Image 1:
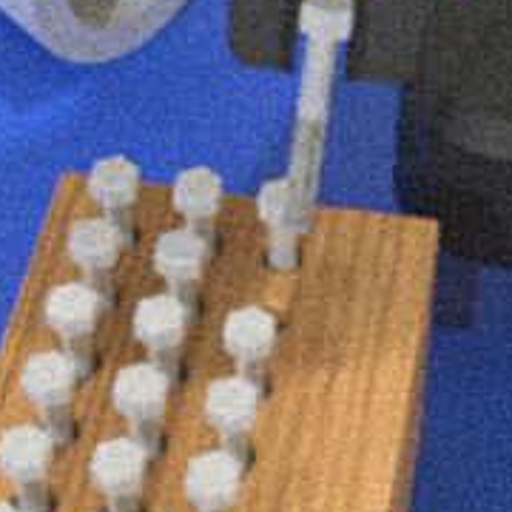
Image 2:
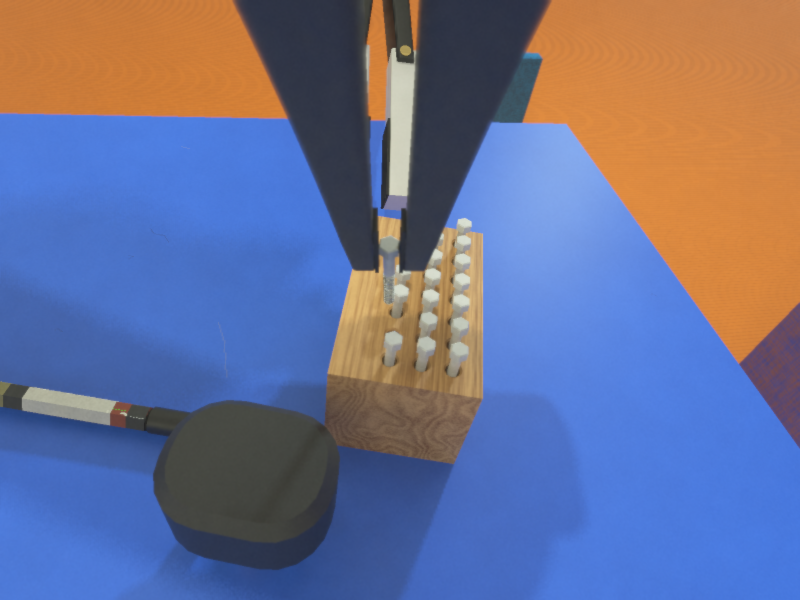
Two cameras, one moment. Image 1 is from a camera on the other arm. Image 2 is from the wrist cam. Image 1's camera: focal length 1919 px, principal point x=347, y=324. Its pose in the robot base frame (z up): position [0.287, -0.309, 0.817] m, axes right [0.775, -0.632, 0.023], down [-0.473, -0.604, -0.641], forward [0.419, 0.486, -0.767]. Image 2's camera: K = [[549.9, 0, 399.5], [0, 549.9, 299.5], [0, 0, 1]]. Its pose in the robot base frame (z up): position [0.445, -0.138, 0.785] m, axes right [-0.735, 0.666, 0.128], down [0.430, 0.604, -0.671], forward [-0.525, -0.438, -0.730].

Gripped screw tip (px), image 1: x=295, y=226
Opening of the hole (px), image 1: x=267, y=318
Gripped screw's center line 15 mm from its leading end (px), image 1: x=314, y=99
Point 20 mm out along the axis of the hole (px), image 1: x=265, y=187
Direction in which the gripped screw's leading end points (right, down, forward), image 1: [-0.14, 0.78, 0.62]
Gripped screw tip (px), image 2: x=388, y=300
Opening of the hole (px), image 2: x=393, y=334
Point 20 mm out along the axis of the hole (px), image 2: x=402, y=287
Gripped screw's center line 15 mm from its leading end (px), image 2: x=389, y=269
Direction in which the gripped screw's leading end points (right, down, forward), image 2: [-0.02, 0.51, 0.86]
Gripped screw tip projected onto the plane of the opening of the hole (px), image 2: x=383, y=333
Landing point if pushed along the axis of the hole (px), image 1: x=295, y=320

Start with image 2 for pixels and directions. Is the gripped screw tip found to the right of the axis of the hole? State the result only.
No

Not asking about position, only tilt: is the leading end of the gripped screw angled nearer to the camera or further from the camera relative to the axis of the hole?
Further

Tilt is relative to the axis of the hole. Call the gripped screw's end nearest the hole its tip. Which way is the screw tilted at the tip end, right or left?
Right

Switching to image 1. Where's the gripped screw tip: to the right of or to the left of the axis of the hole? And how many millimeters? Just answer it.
Right, 3 mm

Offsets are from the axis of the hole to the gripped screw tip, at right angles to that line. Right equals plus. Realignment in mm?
-3 mm
